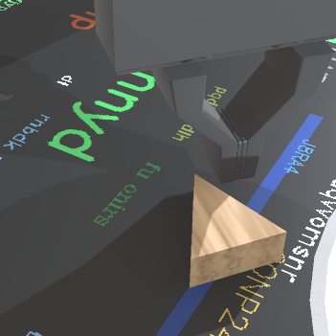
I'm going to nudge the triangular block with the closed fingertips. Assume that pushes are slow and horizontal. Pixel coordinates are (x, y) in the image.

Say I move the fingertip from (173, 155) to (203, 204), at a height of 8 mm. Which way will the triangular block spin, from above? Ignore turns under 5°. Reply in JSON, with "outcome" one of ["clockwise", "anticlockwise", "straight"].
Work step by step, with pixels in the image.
In the image, it goes mostly down.
The center of mass is at (222, 234).
The push's line passes through the center of mass.
Pushing down, through the center of mass, slides it with almost no turn.
Answer: {"outcome": "straight"}
